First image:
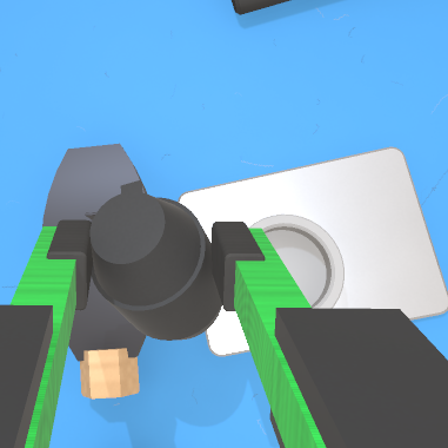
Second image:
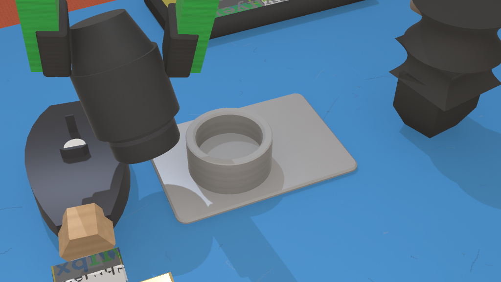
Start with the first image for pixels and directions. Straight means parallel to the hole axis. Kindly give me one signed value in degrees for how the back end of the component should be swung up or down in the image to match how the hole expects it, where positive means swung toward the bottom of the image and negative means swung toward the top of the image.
+20°
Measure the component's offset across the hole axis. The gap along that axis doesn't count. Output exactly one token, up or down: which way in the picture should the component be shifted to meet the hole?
up
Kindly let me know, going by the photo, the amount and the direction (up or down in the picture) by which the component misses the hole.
Down, 8.4 mm
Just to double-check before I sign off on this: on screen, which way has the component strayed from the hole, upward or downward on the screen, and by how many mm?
Downward, 8.4 mm
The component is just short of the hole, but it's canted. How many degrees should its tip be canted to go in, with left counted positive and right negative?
+12°
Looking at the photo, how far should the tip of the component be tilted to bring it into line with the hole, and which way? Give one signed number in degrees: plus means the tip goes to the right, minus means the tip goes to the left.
-12°
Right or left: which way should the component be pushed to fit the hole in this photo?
It should be pushed to the right.
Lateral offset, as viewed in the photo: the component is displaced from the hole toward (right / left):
Left
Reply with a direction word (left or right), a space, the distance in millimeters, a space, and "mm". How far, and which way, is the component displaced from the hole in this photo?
left 30.0 mm
